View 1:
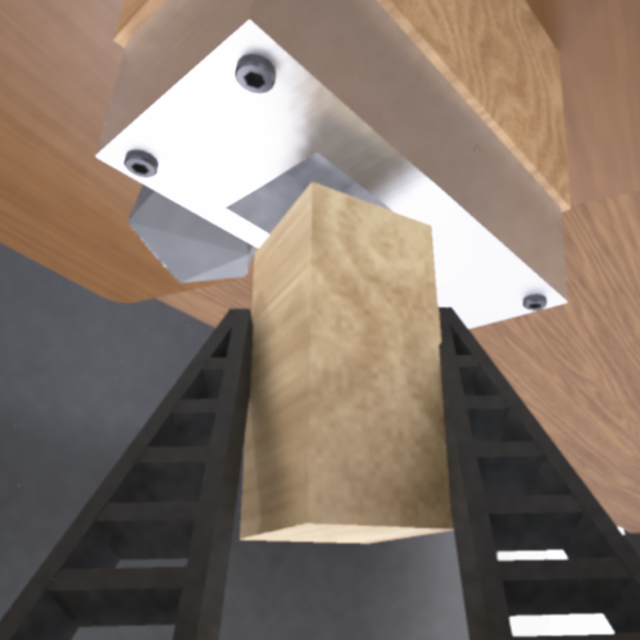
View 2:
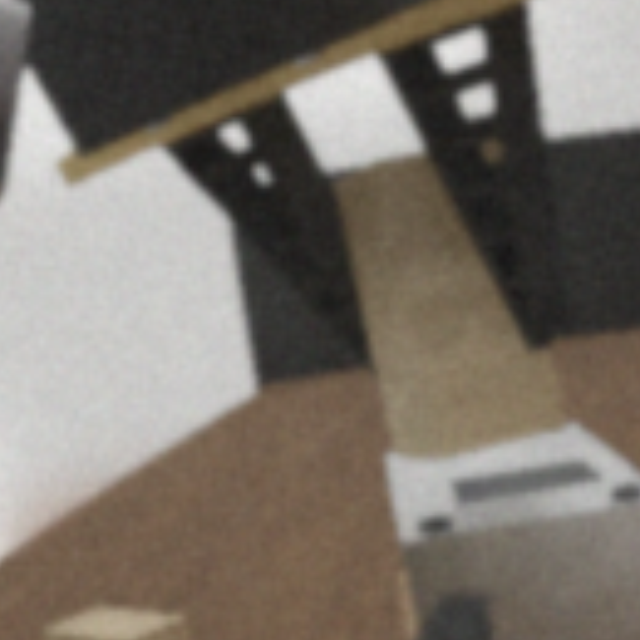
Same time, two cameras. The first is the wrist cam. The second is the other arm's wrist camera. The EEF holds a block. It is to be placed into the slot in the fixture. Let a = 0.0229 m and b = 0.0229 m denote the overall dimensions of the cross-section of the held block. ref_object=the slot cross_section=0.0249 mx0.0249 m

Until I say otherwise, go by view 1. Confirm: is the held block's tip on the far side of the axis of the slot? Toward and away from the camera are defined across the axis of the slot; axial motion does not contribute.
No
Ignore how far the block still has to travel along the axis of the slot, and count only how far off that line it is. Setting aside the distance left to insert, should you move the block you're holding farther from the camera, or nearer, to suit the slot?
Farther
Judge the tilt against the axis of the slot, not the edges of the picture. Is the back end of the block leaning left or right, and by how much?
Right, 5°
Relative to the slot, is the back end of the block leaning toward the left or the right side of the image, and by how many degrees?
Toward the right side, 5 degrees
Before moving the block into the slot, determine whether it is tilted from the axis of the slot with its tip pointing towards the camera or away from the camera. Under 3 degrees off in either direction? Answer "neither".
neither
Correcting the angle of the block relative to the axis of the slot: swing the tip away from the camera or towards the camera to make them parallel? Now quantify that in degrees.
1 degree towards
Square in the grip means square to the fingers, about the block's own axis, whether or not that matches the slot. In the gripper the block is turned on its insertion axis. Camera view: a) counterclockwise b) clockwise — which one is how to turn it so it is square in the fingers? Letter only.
a
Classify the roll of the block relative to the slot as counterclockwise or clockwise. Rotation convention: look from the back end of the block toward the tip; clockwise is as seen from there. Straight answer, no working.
Counterclockwise
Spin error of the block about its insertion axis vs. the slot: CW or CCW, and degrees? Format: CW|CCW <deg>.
CCW 17
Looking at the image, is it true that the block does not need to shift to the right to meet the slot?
Yes
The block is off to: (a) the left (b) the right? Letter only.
b
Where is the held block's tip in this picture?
[340, 238]
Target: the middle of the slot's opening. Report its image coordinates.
[317, 216]
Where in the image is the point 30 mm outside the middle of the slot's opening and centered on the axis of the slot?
[302, 365]
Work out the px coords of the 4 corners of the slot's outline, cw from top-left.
[223, 207], [317, 152], [410, 224], [318, 263]
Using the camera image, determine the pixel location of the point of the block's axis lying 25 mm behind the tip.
[341, 372]
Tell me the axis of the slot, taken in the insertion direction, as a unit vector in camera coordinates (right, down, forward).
[0.06, -0.93, 0.36]
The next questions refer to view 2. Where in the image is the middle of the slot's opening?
[524, 480]
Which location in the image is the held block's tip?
[478, 443]
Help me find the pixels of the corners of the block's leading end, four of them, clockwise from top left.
[396, 458], [512, 427], [565, 428], [440, 461]
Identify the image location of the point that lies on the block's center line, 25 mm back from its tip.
[447, 302]
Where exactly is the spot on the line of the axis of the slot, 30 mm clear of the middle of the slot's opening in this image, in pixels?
[500, 309]
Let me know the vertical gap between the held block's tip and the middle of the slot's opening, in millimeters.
8
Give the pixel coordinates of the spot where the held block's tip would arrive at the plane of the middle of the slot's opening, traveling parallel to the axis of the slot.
[485, 487]
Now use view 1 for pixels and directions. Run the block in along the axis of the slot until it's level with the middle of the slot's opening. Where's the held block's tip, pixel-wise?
[343, 202]
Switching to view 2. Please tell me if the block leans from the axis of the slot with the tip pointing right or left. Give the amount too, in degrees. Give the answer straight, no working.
4 degrees right
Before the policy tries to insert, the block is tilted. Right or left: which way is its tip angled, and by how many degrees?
Right, 4 degrees
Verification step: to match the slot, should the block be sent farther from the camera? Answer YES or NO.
YES
